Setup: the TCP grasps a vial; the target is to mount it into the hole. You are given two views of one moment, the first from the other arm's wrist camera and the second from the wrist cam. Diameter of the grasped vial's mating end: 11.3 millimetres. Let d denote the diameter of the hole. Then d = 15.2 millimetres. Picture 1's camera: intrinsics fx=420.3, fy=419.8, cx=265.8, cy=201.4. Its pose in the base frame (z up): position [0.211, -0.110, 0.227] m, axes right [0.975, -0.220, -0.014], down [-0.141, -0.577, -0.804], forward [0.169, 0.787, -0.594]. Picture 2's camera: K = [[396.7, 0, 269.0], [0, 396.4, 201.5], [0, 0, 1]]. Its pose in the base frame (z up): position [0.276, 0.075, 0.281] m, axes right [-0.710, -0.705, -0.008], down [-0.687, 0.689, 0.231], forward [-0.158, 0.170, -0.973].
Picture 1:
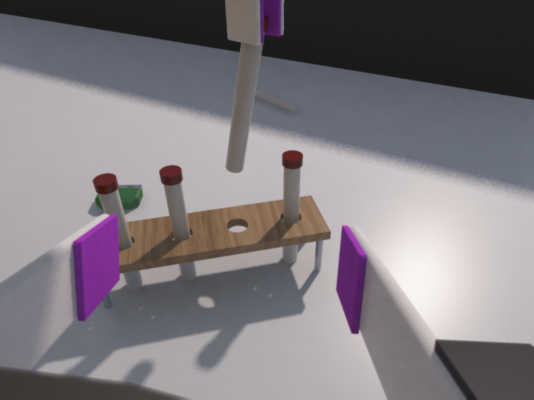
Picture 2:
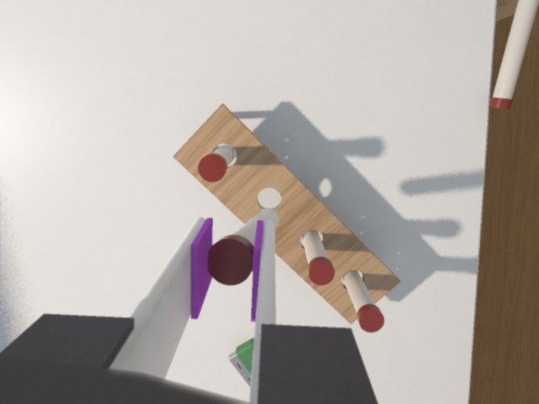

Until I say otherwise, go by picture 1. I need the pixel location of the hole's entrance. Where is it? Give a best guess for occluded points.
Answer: (237, 225)
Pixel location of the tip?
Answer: (234, 168)
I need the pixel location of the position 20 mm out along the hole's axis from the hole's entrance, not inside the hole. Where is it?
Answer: (235, 202)
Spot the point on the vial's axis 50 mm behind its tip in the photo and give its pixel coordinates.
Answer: (245, 93)
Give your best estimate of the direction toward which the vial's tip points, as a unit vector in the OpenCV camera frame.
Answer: [-0.16, 0.81, 0.57]
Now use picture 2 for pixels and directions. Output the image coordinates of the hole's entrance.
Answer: (269, 199)
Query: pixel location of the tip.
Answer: (269, 218)
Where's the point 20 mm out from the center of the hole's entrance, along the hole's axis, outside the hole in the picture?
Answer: (269, 207)
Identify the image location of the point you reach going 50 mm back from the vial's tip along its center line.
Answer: (253, 236)
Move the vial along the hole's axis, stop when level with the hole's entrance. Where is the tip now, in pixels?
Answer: (269, 198)
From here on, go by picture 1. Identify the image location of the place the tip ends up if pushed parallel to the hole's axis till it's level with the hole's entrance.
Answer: (238, 225)
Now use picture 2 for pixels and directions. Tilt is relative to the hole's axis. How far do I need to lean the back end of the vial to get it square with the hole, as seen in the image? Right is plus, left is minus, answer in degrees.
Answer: 6.5°
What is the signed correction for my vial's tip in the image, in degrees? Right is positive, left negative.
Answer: -6.5°
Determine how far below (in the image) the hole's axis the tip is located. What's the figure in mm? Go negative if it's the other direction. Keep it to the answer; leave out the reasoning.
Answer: -0.9
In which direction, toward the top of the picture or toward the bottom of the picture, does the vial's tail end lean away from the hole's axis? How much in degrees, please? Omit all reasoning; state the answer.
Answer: Up, 8.0°
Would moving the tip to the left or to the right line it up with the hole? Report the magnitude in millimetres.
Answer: Left, 0.2 mm
